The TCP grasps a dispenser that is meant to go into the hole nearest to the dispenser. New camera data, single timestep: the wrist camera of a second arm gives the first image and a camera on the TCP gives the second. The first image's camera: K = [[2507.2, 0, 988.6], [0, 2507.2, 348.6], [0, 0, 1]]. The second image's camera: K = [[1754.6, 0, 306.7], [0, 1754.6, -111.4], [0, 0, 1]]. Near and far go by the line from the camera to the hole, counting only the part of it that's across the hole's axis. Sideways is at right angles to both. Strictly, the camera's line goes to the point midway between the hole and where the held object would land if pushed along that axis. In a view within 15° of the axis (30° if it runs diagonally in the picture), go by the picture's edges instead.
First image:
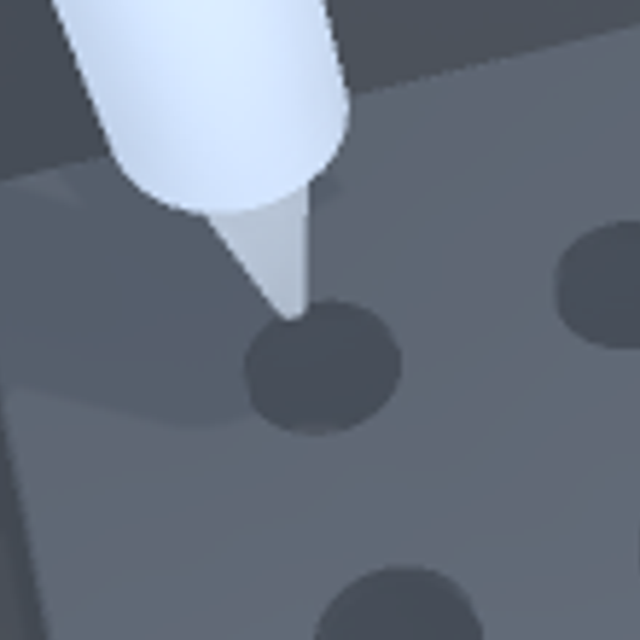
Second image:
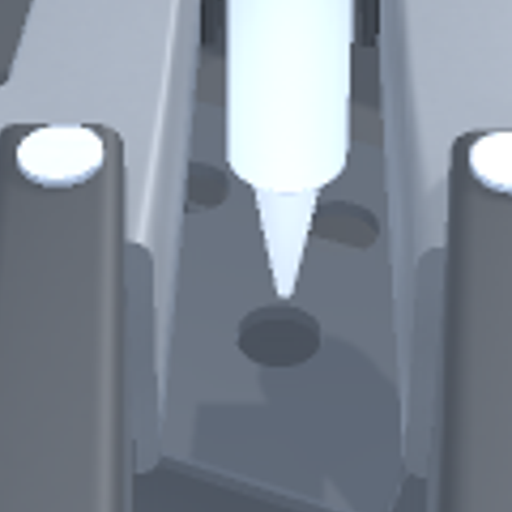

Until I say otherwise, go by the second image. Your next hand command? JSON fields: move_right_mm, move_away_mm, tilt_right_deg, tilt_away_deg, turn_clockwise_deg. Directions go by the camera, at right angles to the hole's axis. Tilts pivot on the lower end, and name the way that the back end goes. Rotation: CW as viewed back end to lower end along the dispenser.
{"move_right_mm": -0.5, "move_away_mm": 0.5, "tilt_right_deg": 0, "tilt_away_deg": 0, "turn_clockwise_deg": 0}
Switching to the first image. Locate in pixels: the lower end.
[291, 307]
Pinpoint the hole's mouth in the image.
[322, 367]
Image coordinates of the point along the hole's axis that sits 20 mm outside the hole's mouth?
[259, 165]
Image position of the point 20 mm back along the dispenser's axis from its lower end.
[220, 87]
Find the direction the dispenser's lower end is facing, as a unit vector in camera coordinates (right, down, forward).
[-0.07, 0.51, 0.86]
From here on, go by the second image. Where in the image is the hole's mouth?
[278, 335]
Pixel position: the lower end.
[284, 292]
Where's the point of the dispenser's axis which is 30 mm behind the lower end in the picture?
[289, 47]
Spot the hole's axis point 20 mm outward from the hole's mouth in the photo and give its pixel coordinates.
[281, 183]
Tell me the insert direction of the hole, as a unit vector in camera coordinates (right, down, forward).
[-0.02, 0.87, 0.50]
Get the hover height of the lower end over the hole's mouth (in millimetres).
6 mm
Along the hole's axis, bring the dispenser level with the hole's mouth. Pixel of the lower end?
[283, 338]
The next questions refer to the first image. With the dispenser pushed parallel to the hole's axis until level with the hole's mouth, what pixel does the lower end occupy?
[310, 366]
